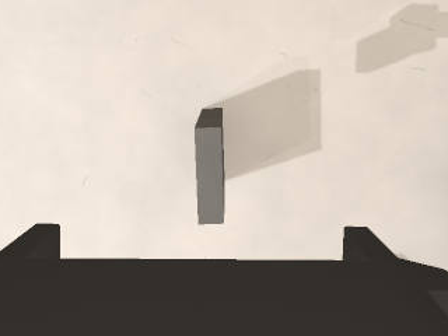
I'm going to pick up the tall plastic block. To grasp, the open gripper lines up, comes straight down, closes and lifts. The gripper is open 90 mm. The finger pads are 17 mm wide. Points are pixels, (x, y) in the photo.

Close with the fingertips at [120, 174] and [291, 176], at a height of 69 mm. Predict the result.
It slips out of the fingers as they lift.
